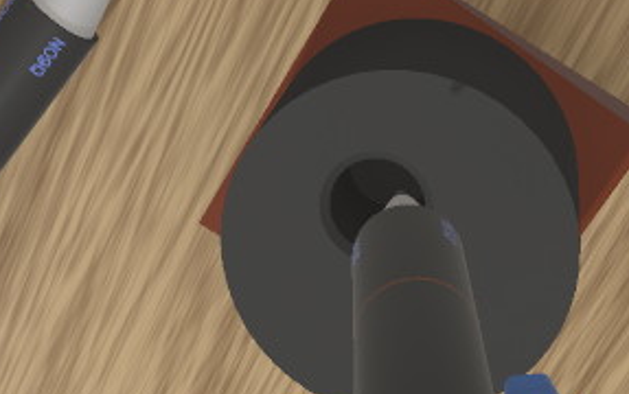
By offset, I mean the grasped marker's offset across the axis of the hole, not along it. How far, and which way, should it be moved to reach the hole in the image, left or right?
3.2 mm left

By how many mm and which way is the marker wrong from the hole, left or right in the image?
3.2 mm right

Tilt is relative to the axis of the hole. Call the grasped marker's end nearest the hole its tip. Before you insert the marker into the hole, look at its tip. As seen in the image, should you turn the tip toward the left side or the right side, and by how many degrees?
The right side, 6.6 degrees

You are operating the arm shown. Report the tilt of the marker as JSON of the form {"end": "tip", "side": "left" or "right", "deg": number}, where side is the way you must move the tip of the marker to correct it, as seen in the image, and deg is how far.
{"end": "tip", "side": "right", "deg": 6.6}

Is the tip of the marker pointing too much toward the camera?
No

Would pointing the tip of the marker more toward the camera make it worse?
No

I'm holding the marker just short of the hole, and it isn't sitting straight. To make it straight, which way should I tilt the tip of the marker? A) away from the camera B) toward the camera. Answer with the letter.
B

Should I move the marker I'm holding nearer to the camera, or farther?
I should move it farther.

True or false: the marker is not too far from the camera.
True
